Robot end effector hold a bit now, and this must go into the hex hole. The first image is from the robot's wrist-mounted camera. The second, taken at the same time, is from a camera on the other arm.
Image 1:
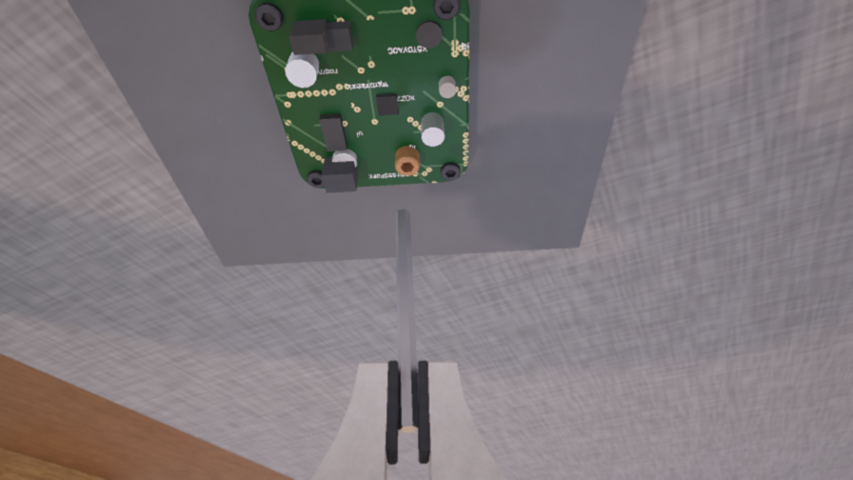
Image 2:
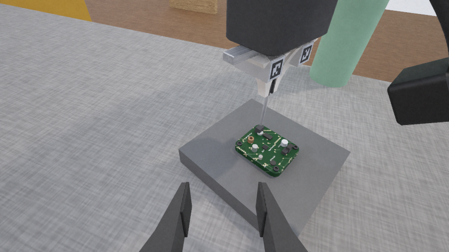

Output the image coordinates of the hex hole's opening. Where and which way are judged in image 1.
(407, 167)

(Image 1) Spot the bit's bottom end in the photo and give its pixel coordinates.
(402, 213)

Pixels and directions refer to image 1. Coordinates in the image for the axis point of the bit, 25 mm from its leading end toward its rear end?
(405, 297)

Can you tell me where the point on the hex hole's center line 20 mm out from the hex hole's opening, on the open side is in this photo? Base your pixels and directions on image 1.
(406, 216)

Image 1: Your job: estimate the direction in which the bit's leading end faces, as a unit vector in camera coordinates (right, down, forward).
[-0.06, -0.73, 0.68]

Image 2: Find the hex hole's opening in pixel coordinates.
(251, 138)

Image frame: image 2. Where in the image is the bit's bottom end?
(260, 124)

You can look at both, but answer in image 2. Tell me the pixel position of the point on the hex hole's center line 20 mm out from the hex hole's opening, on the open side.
(253, 125)

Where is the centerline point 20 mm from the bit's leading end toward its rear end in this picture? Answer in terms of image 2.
(264, 110)

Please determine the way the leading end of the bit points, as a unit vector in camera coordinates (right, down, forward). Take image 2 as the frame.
[-0.03, 0.70, 0.72]

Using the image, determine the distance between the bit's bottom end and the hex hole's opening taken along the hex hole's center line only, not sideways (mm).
27.1

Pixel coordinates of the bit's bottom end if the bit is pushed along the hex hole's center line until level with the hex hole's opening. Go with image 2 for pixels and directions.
(256, 141)

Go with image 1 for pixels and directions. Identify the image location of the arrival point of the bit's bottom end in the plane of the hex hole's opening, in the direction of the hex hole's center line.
(403, 144)

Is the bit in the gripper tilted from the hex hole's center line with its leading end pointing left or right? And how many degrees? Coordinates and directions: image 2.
0°

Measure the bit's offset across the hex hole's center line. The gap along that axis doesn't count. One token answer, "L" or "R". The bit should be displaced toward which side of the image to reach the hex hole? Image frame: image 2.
L

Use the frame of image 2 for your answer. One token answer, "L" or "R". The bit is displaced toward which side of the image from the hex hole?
R

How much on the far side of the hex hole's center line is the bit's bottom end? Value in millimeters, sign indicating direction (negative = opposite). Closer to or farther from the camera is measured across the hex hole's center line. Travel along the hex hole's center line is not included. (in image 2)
-3.7

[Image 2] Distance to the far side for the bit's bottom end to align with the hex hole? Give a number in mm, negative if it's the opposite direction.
3.7

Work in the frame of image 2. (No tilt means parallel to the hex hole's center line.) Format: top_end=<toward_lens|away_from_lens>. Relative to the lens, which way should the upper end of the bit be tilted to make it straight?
top_end=away_from_lens

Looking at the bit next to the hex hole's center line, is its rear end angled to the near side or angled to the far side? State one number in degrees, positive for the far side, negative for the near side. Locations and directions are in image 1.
-1

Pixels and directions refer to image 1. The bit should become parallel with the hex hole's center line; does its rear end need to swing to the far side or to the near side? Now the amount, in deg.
1° to the far side
